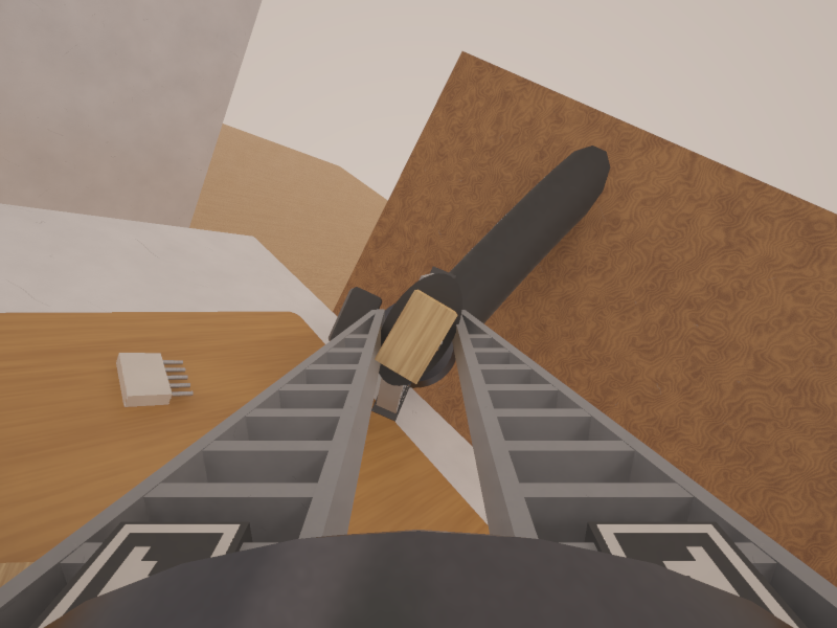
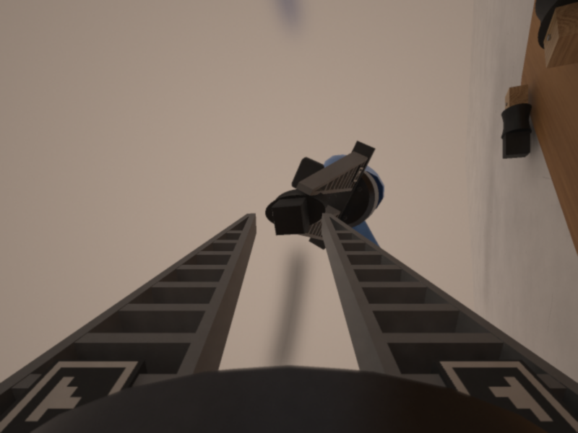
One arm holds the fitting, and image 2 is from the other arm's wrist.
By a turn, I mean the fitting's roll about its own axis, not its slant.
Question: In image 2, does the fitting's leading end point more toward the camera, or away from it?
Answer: toward
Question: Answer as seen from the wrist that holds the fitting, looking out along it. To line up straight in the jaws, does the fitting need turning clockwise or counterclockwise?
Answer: counterclockwise
